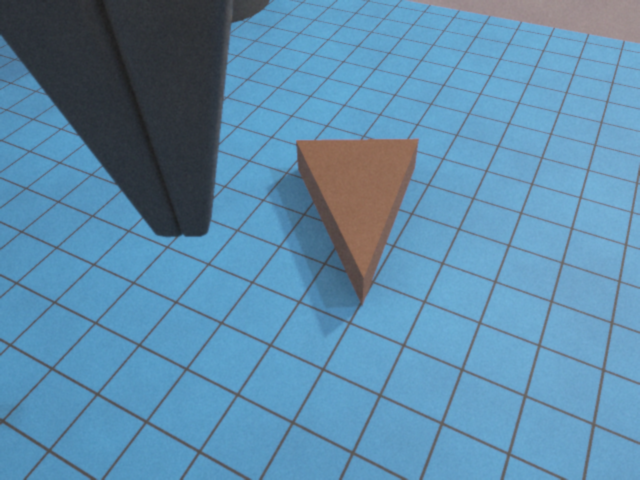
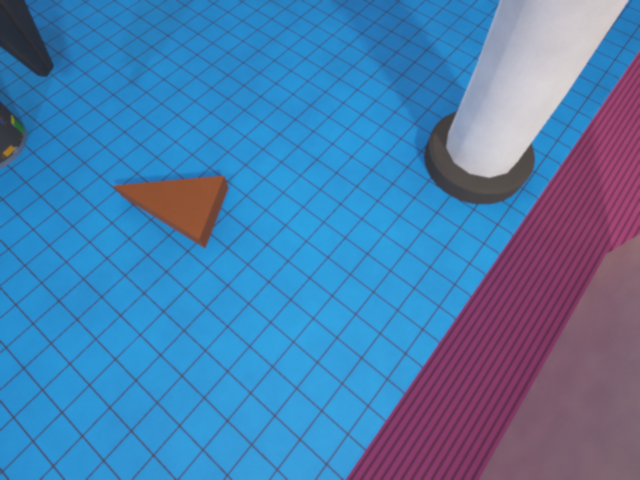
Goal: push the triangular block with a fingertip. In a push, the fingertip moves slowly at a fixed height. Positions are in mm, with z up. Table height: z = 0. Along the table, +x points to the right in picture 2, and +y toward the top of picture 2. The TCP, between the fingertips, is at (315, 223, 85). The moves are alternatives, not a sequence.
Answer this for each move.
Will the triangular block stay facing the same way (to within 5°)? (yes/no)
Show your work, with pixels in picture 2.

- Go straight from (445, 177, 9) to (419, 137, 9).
Center of mass: (181, 204)
Path: (241, 184) to (204, 226)
Looking along the push, its line passes 29 mm left of the center of mass.
Pushing on the left turns it clockwise.
Answer: no

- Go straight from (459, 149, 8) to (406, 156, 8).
Center of mass: (181, 204)
Path: (256, 213) to (192, 206)
The line of the push goes through the center of mass.
That leaves almost no lever to turn it.
Answer: yes

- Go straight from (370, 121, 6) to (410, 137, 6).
Center of mass: (181, 204)
Path: (142, 247) to (195, 228)
Looking along the push, its line passes 23 mm right of the center of mass.
Pushing on the right turns it counterclockwise.
Answer: no

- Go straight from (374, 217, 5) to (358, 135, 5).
Center of mass: (181, 204)
Path: (166, 148) to (129, 231)
Looking along the push, its line passes 35 mm right of the center of mass.
Pushing on the right turns it counterclockwise.
Answer: no

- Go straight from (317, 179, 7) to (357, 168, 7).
Center of mass: (181, 204)
Path: (92, 183) to (135, 194)
Looking along the push, its line passes 1 mm right of the center of mass.
That leaves almost no lever to turn it.
Answer: yes

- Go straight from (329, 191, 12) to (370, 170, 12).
Center of mass: (181, 204)
Path: (106, 168) to (150, 189)
Looking along the push, its line passes 1 mm right of the center of mass.
The fingertip meets that side 57° from head-on, so it slides along it, and the force ends up right of the center of mass.
That turns it counterclockwise.
Answer: no

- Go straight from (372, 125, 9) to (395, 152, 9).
Center of mass: (181, 204)
Path: (144, 239) to (178, 209)
Looking along the push, its line passes 2 mm right of the center of mass.
That leaves almost no lever to turn it.
Answer: yes
